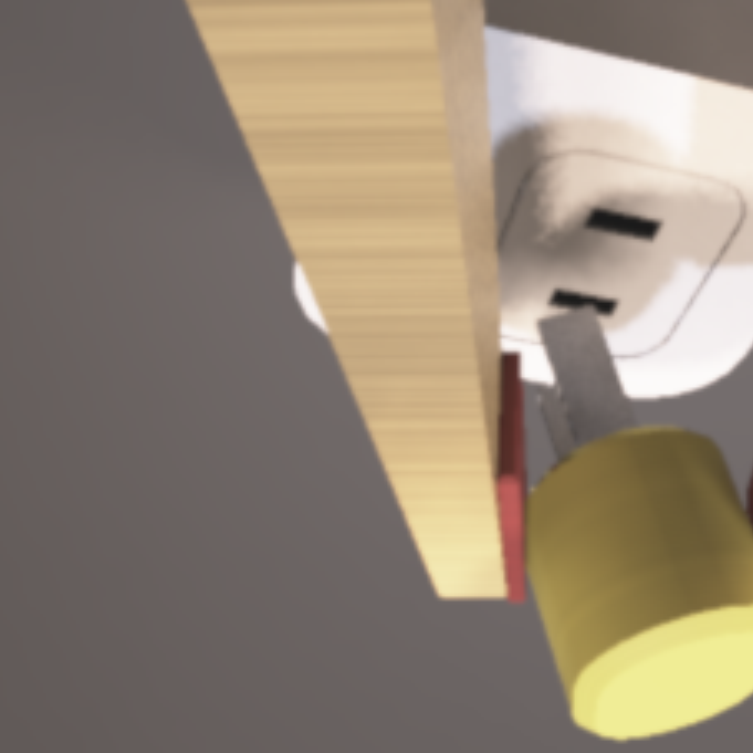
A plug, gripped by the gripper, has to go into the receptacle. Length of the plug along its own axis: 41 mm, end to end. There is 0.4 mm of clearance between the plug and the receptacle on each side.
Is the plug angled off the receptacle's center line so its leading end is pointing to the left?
yes

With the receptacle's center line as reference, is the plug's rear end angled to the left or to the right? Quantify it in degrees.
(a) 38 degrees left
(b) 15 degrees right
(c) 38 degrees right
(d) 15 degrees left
b

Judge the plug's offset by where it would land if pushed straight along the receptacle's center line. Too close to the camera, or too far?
Too far.

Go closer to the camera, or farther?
Closer.

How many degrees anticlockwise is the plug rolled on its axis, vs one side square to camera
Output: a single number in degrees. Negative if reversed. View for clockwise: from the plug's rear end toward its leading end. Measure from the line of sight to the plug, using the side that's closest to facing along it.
-12

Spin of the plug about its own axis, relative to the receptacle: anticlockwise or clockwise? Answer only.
anticlockwise

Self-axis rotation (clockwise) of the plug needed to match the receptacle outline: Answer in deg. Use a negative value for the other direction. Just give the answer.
18

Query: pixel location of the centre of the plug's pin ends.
(562, 350)

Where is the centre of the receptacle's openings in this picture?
(602, 265)

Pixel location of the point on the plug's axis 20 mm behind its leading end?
(617, 504)

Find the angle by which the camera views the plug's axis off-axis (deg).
56

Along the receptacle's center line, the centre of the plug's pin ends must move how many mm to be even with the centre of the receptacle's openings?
8.2 mm

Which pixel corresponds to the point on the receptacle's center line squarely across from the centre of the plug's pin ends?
(605, 325)

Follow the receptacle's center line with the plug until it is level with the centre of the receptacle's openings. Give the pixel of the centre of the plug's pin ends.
(561, 291)

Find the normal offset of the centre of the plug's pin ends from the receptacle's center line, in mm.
6.0
